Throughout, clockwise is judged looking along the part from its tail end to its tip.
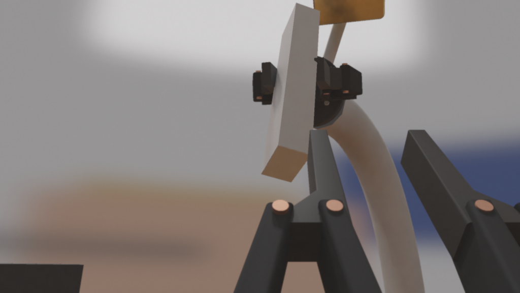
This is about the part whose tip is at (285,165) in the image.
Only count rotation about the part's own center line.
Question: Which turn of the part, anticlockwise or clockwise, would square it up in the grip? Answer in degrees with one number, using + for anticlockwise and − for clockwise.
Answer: -29

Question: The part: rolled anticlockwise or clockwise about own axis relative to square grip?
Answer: anticlockwise
